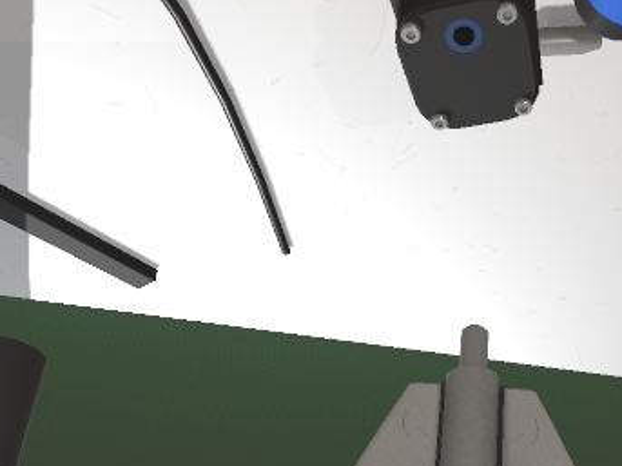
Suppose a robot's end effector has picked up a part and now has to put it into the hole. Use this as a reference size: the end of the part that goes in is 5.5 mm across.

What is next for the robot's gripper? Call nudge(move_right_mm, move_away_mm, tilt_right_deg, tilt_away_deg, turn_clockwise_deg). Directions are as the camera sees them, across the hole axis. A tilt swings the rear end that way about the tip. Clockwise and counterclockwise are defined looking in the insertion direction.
nudge(-1.1, -1.9, 4, 0, 0)
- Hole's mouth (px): [463, 36]
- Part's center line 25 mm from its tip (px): [469, 446]
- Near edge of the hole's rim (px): [463, 25]
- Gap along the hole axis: 85.9 mm
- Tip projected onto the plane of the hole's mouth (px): [468, 42]
